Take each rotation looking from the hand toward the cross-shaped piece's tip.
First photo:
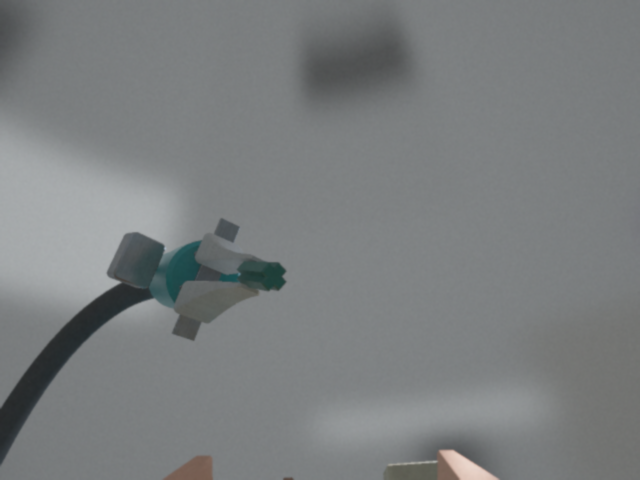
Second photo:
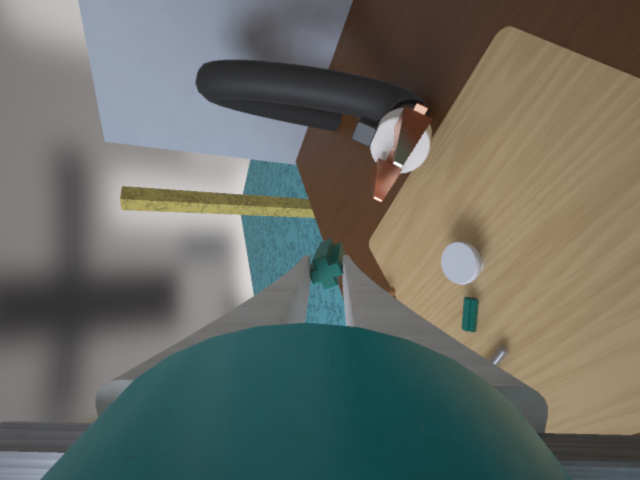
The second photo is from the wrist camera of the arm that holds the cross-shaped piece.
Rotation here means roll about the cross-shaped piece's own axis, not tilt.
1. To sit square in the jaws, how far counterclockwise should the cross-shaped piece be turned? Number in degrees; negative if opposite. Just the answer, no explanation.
-22

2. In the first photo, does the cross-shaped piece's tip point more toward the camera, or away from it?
toward

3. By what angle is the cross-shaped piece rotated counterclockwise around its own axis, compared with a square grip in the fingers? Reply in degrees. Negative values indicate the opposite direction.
+22
